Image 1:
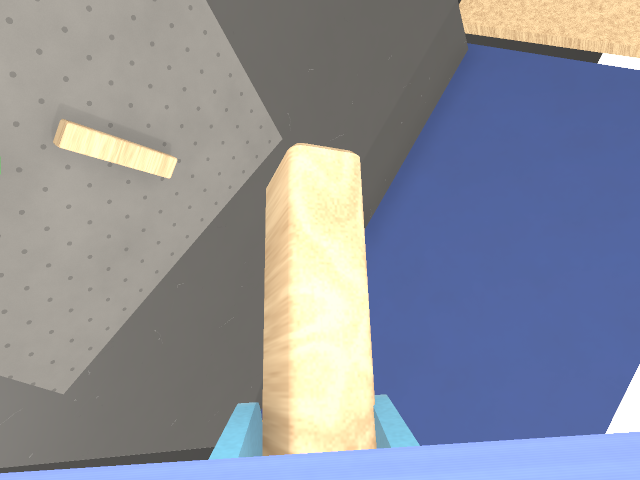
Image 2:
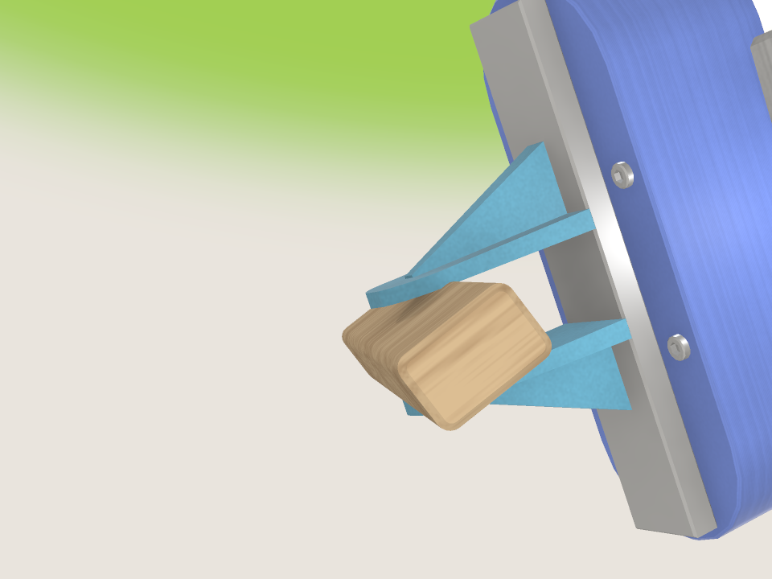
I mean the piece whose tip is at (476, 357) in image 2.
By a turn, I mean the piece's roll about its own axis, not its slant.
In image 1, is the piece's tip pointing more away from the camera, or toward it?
Away
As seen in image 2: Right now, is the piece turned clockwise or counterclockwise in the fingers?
Counterclockwise
